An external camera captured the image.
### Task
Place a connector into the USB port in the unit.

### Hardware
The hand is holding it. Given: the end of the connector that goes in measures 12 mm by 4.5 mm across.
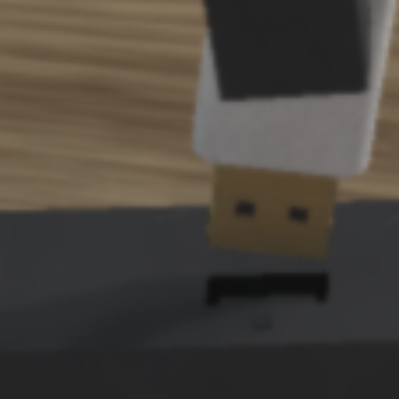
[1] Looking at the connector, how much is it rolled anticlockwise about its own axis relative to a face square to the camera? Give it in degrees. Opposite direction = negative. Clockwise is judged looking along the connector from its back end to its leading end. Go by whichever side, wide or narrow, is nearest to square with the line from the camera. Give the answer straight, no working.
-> 3

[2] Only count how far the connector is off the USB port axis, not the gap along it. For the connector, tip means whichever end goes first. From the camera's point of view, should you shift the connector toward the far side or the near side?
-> The near side

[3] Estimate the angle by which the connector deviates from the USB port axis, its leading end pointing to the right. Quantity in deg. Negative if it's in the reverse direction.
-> -10

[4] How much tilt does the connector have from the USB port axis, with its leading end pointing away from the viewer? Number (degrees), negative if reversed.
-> 2
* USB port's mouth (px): (267, 289)
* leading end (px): (266, 239)
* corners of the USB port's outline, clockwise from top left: (207, 275), (329, 271), (327, 302), (204, 306)
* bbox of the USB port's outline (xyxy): [204, 271, 329, 306]
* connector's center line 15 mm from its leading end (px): (283, 125)
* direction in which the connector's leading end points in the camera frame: [-0.19, 0.78, 0.59]

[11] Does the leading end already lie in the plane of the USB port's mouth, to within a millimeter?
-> no
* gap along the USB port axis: 4.8 mm
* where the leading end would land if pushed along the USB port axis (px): (269, 276)
